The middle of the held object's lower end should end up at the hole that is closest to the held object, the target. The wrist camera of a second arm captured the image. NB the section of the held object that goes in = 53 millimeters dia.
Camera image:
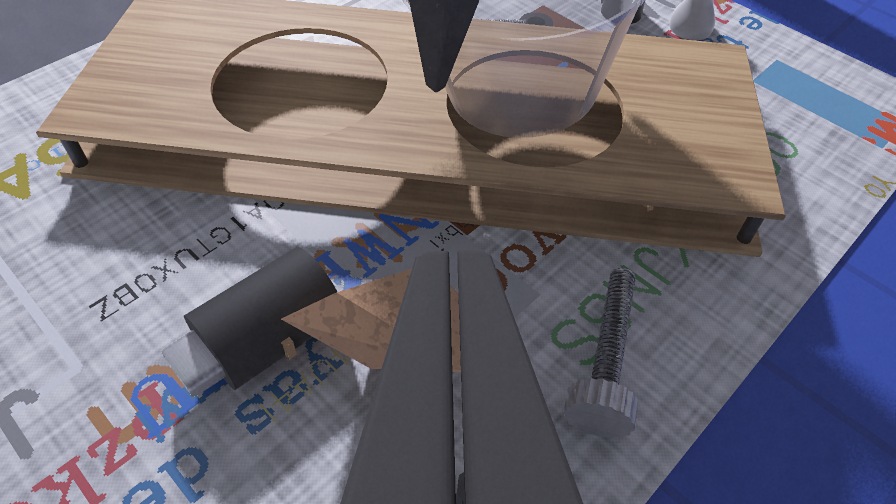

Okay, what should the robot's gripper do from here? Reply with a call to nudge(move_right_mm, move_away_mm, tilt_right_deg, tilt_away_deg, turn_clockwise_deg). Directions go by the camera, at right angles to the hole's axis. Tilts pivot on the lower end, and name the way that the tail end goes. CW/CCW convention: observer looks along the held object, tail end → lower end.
nudge(5.3, -3.5, 6, 2, 0)
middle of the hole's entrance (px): (535, 103)
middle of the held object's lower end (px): (522, 85)
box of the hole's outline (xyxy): [446, 50, 623, 167]
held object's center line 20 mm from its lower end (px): (523, 38)
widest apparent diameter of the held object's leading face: 148 px
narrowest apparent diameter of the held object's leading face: 97 px
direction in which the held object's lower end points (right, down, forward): [0.07, 0.60, 0.79]
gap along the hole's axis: 4.5 mm
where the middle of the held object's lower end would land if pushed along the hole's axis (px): (521, 95)
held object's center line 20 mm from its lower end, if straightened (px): (529, 38)
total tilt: 6 degrees
